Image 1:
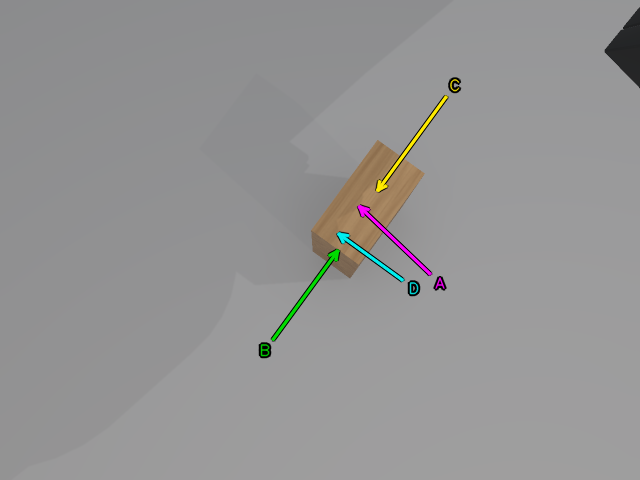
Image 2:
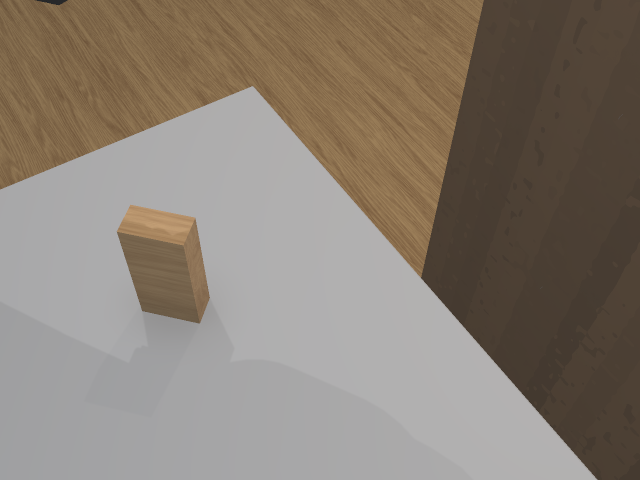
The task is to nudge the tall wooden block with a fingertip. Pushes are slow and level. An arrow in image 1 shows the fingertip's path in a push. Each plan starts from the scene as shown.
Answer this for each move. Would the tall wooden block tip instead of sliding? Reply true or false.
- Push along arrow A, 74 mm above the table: true
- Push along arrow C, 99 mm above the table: true
